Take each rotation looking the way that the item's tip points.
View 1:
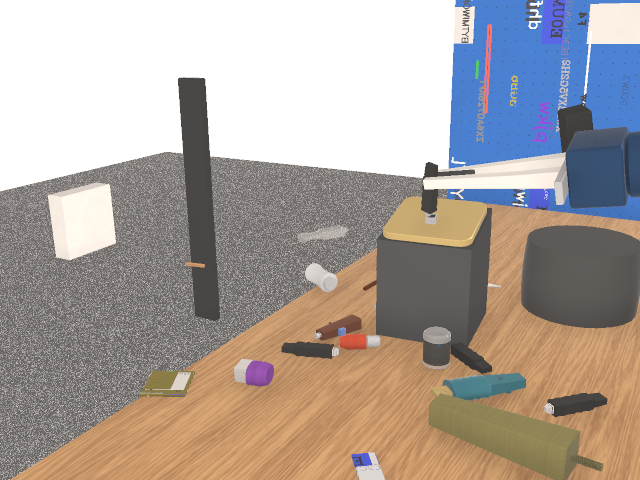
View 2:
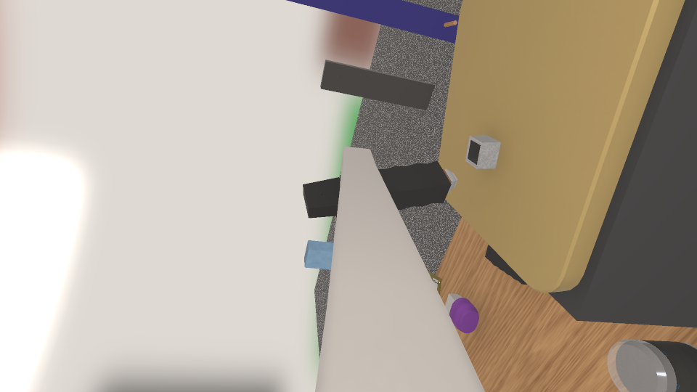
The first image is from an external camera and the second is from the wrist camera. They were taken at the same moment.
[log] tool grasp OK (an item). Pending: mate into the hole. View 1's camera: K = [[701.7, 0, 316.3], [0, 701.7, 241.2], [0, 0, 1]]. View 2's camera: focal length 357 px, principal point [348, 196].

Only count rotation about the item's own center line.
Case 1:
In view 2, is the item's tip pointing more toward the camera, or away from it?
Away
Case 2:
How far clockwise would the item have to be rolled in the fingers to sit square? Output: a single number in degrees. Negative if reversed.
-23
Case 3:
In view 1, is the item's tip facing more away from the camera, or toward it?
Away
